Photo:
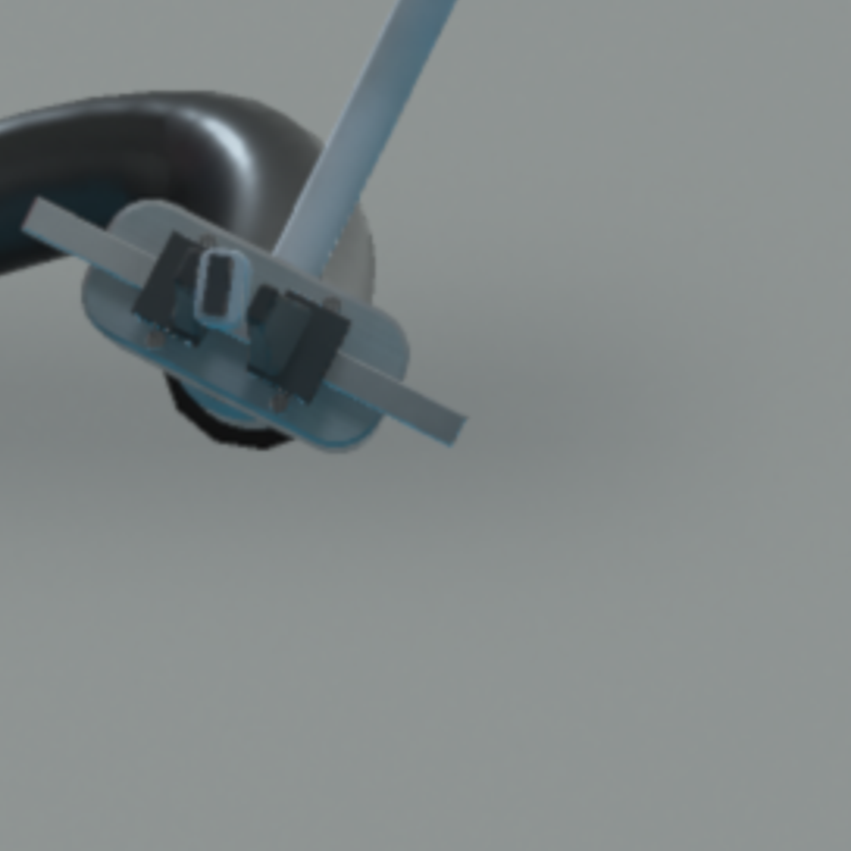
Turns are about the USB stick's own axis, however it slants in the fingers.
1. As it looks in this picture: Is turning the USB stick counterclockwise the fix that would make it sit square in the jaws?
no
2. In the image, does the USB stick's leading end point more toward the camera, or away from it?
toward
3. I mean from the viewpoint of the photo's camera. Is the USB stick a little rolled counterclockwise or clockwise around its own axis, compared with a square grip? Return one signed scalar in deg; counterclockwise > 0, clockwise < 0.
+20
